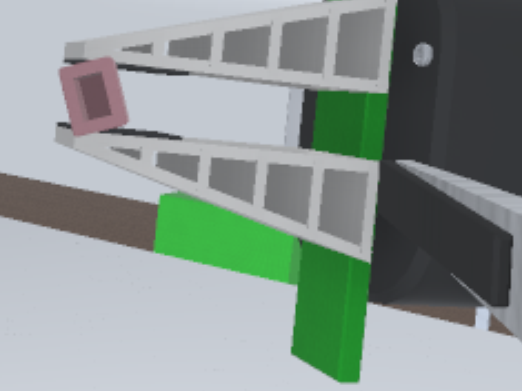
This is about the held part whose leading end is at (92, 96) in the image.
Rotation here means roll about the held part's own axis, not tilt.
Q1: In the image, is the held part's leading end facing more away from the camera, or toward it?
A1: Toward
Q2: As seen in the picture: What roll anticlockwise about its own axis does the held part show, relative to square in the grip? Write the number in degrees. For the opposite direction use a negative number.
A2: +20
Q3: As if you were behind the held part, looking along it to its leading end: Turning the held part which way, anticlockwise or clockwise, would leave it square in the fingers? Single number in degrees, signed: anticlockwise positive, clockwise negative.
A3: +20
